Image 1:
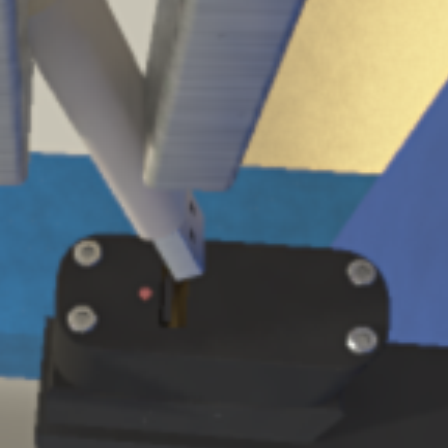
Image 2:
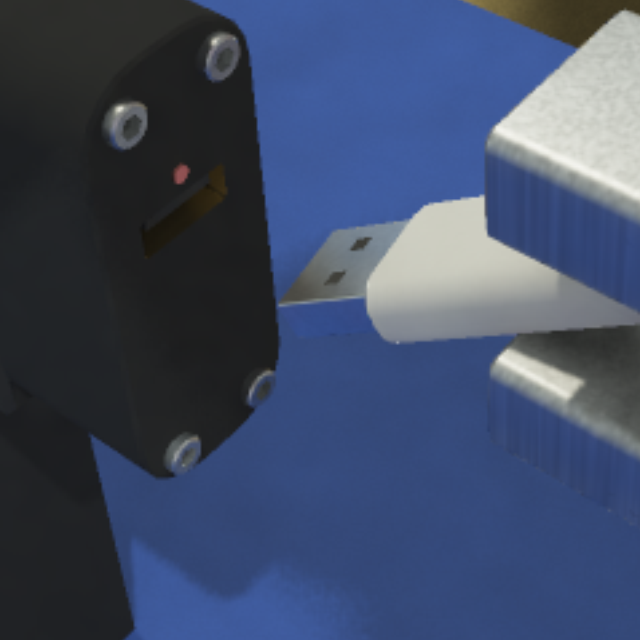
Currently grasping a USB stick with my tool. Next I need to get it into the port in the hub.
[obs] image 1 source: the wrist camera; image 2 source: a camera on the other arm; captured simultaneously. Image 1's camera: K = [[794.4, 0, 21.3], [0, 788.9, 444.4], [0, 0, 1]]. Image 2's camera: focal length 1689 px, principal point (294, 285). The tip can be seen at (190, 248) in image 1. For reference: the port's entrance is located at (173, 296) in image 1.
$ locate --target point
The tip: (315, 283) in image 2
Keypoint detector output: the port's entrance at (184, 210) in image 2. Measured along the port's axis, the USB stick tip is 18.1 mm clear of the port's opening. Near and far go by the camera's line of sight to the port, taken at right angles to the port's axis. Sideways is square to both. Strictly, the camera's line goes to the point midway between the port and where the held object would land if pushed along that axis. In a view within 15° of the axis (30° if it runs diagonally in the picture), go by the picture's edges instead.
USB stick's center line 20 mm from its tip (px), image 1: (143, 162)
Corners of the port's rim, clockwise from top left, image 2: (139, 225), (222, 162), (226, 196), (146, 260)
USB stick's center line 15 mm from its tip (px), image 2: (434, 270)
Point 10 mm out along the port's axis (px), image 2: (255, 250)
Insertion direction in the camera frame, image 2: [-0.75, -0.43, 0.50]
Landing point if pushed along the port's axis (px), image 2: (184, 210)
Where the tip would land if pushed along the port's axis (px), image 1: (173, 296)
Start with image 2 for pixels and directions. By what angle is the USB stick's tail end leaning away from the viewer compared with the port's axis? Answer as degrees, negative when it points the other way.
-18
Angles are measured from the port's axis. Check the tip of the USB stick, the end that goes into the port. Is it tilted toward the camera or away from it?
Away from it
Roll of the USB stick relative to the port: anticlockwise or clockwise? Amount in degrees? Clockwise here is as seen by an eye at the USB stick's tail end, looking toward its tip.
Anticlockwise, 3 deg
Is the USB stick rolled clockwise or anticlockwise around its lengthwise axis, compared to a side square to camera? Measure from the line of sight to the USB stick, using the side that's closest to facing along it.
Anticlockwise
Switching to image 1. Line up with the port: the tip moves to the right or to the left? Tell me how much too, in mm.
Right, 0.1 mm
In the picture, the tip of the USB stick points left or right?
right
